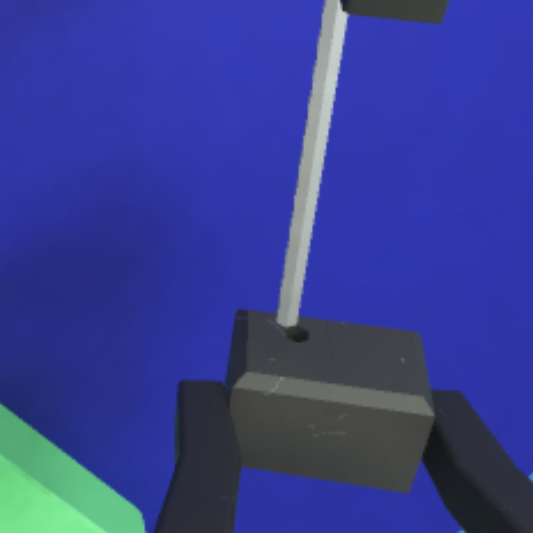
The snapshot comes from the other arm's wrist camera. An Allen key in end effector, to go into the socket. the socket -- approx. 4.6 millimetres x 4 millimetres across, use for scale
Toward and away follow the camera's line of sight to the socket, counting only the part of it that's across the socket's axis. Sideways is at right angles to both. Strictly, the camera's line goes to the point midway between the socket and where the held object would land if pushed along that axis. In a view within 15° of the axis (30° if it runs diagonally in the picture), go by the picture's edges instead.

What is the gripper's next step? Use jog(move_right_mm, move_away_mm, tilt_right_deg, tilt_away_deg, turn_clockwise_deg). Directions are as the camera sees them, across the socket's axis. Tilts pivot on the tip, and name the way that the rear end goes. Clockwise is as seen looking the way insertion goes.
jog(2.2, 3.3, 1, -2, 0)
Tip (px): (286, 321)
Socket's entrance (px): (297, 333)
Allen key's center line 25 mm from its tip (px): (305, 198)
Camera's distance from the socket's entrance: 18.1 cm
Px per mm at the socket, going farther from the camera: 3.8
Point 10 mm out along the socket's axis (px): (305, 290)
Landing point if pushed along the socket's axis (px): (281, 343)
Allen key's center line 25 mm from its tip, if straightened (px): (309, 202)
